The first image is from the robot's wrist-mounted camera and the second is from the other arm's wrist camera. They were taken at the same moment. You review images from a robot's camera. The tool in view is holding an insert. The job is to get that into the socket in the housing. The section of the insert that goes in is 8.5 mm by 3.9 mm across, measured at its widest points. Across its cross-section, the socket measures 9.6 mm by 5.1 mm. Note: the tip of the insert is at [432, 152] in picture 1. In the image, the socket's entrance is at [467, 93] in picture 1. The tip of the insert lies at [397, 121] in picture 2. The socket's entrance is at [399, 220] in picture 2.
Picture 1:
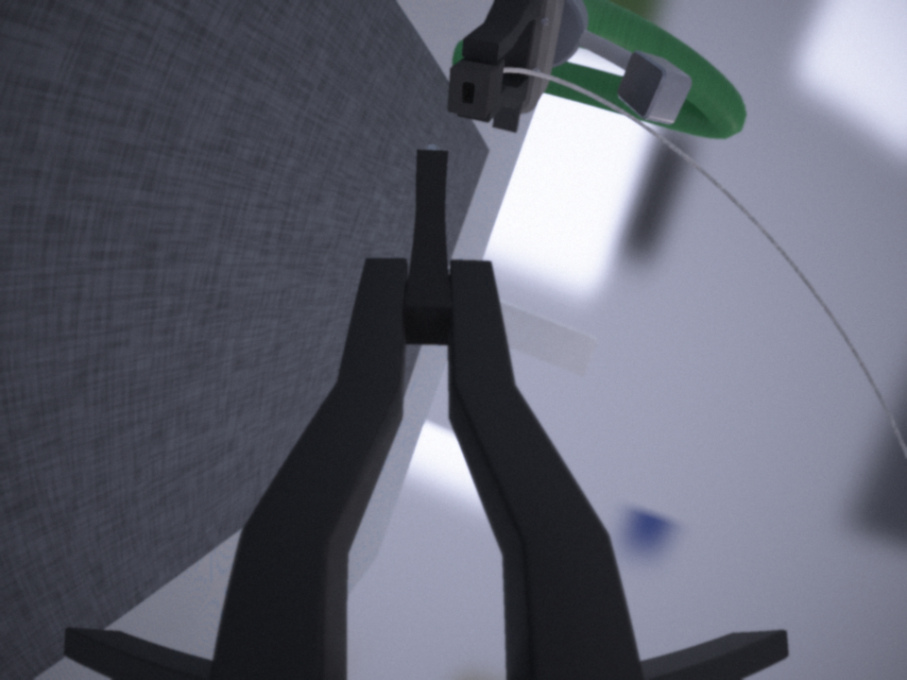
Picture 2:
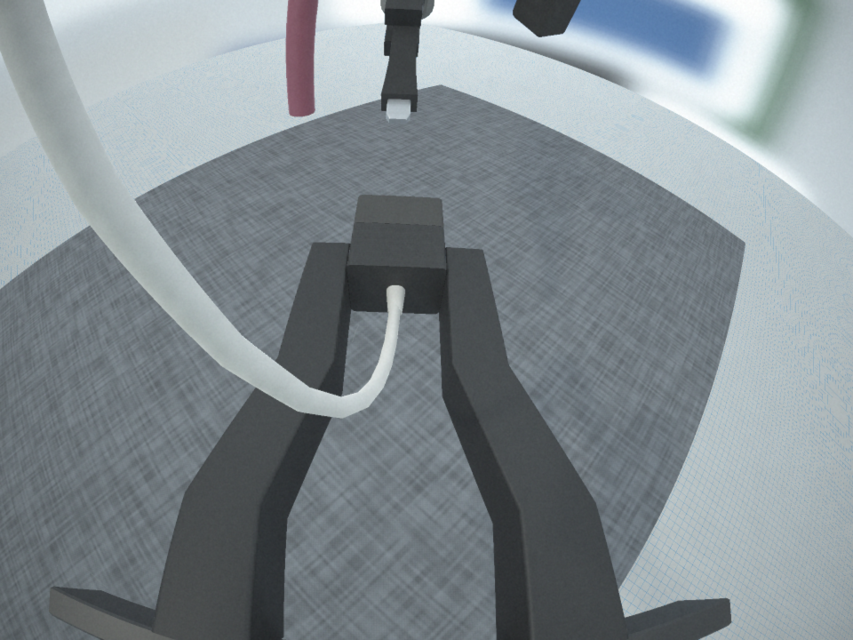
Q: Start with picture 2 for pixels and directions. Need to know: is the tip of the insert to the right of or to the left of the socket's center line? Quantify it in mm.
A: Left, 2.5 mm
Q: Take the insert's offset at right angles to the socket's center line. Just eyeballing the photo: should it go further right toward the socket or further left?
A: It should go further right.
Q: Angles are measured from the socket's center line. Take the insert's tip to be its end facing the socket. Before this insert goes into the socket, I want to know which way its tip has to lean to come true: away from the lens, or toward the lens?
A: Toward the lens
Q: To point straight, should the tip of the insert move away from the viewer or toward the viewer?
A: toward
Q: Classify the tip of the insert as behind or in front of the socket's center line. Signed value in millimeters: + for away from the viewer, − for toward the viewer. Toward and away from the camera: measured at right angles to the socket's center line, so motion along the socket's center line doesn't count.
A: -4.3
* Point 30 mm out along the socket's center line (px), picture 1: [441, 120]
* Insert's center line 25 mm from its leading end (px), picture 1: [430, 197]
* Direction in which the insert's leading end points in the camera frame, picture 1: [-0.02, -0.82, 0.57]
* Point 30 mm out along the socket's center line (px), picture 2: [402, 160]
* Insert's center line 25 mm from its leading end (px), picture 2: [401, 76]
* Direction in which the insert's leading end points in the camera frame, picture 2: [-0.02, 0.97, -0.25]
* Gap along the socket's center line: 49.4 mm
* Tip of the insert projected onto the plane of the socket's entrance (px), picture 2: [390, 207]
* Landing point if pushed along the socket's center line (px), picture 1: [477, 100]
